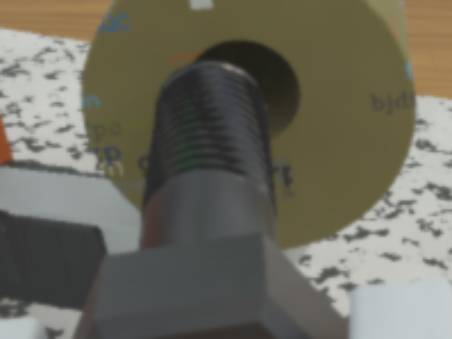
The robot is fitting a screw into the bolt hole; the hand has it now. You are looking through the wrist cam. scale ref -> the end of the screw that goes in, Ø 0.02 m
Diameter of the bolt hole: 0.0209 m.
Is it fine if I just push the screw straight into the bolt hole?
Not yet. Tilt the screw's tail end 5 degrees left and 2 degrees to the far side, pivoting on its tip. Shift the screw 4.7 mm right and 2.9 mm to the near side. Then guide it straight in.
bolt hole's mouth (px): (242, 93)
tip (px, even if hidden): (211, 110)
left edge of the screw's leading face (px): (160, 100)
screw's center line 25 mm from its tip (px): (210, 176)
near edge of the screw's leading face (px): (221, 63)
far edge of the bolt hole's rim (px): (231, 143)
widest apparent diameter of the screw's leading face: 103 px
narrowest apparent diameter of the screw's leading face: 92 px
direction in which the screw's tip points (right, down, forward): [-0.16, -0.47, 0.87]
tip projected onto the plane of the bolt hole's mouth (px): (213, 101)
